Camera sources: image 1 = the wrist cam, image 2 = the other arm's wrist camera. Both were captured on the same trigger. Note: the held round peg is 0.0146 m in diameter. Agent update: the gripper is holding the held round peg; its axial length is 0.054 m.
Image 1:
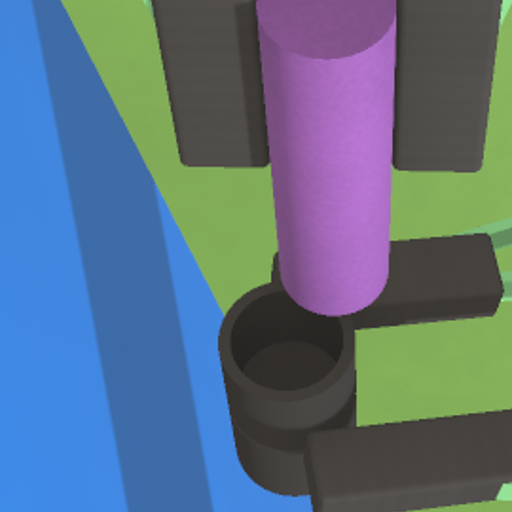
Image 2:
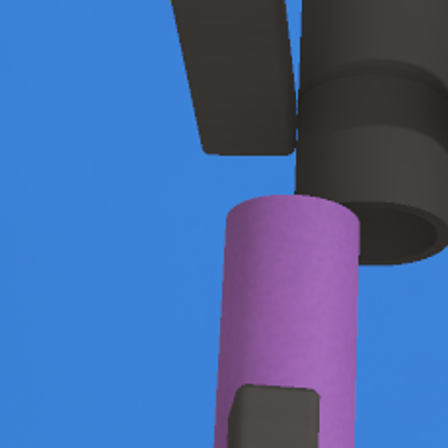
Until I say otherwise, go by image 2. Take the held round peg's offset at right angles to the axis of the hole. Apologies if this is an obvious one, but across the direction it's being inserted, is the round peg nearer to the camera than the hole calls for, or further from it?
nearer

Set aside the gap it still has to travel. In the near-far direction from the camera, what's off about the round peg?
It's too near the camera.

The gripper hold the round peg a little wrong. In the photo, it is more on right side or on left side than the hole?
Left side

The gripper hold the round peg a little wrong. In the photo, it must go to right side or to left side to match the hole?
Right side
